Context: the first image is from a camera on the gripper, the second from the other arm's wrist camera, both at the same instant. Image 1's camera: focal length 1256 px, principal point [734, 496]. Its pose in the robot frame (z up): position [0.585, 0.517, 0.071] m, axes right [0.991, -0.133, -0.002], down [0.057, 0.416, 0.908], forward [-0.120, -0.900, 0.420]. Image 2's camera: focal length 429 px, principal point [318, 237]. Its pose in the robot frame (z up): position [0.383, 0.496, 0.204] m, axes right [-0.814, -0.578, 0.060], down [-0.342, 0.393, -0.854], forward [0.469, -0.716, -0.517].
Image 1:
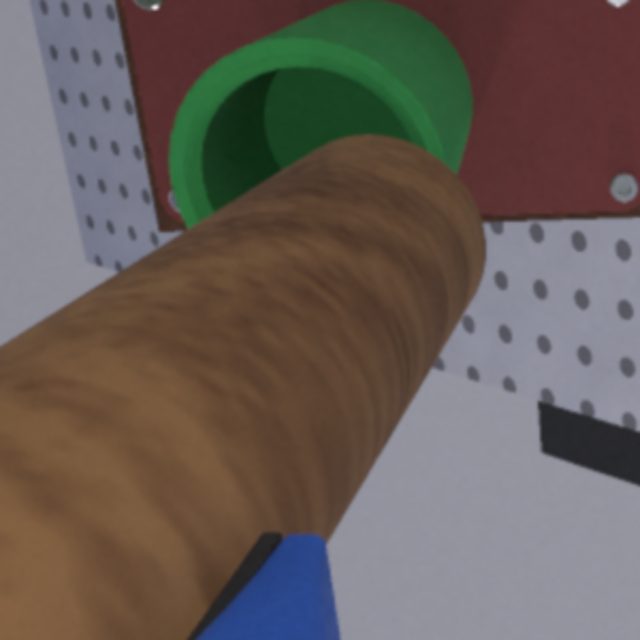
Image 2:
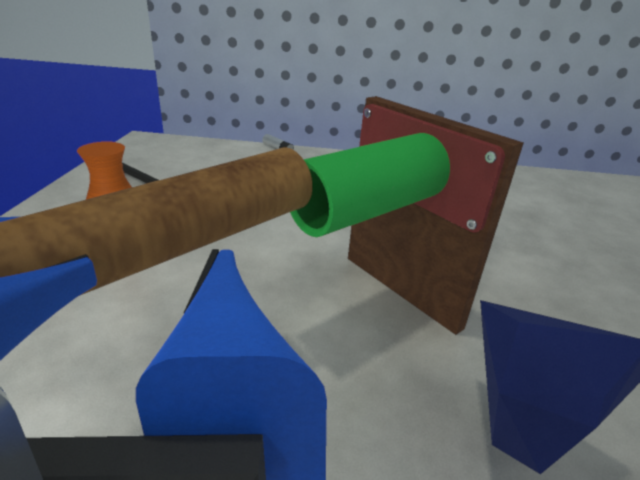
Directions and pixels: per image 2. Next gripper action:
Tilt the gripped peg's rear end 3.4 degrees toward the top of the picture and 6.5 degrees to the far side, pivoting on its tip. Shift the gripped peg 0.012 m toward the bottom of the picture and 0.004 m to the near side. Then push it straight in.
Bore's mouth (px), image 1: [310, 179]
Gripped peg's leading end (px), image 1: [381, 242]
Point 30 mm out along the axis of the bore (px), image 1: [274, 224]
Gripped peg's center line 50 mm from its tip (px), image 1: [279, 346]
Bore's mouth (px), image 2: [306, 199]
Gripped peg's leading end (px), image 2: [290, 178]
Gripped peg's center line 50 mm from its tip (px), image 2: [205, 206]
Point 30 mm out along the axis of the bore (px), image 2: [255, 214]
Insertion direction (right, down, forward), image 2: [0.78, -0.28, 0.56]
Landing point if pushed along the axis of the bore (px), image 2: [296, 177]
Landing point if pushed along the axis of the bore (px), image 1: [383, 236]
